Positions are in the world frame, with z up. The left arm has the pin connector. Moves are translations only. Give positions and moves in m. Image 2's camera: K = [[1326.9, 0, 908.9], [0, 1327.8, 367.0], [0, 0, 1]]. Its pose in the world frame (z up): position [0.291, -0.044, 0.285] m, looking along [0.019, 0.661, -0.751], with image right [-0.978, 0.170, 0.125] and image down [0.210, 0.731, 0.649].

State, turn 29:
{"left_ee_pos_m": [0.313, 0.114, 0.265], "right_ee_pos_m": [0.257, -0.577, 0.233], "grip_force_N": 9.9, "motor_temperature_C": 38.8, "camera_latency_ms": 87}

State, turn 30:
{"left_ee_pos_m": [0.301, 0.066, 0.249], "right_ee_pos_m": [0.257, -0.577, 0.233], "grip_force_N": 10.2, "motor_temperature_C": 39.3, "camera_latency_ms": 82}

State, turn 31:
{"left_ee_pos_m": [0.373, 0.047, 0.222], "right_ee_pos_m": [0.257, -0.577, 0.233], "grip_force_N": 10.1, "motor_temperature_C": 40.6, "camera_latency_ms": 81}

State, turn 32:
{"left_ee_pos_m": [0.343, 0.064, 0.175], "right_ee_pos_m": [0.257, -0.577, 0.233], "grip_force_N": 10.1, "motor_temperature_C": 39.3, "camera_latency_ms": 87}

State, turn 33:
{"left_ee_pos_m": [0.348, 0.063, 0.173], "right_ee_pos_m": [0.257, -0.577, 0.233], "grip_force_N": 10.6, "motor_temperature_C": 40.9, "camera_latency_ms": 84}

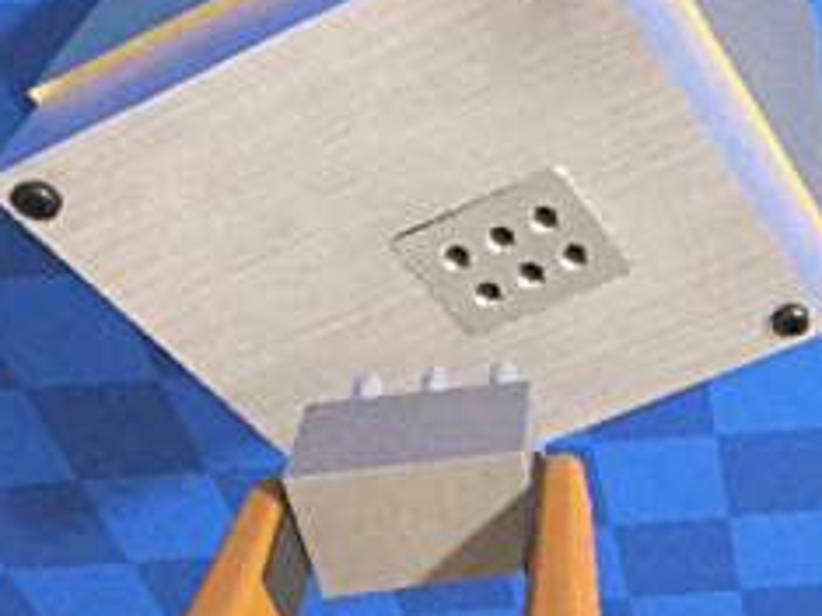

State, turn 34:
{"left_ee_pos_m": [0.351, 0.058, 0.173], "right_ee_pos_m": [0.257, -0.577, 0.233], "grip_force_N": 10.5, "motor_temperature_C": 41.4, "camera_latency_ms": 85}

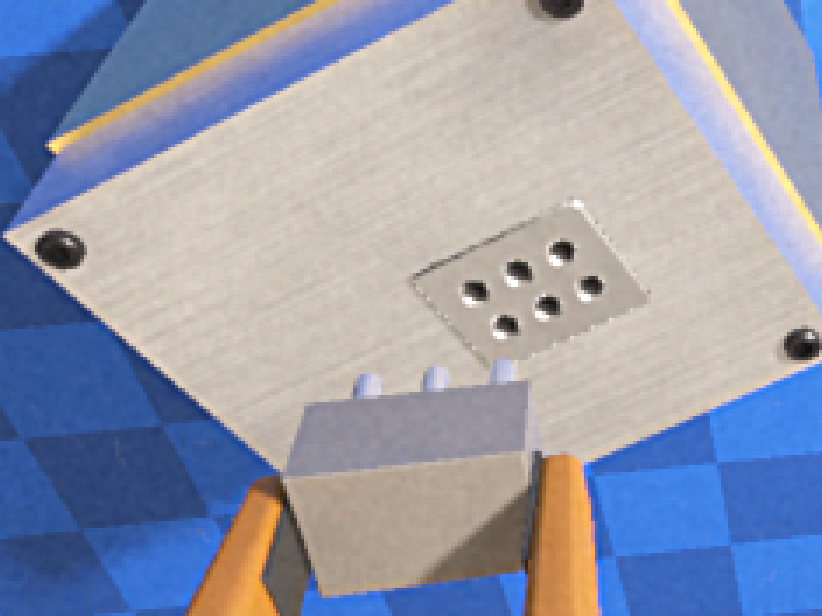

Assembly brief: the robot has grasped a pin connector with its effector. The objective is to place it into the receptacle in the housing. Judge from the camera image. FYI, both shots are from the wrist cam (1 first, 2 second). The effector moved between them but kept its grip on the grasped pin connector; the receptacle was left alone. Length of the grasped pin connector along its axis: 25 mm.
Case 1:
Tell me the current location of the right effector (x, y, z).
[0.257, -0.577, 0.233]
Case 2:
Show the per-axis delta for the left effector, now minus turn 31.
[-0.022, 0.011, -0.049]
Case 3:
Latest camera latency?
85 ms
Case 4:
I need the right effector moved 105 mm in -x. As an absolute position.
[0.152, -0.577, 0.233]
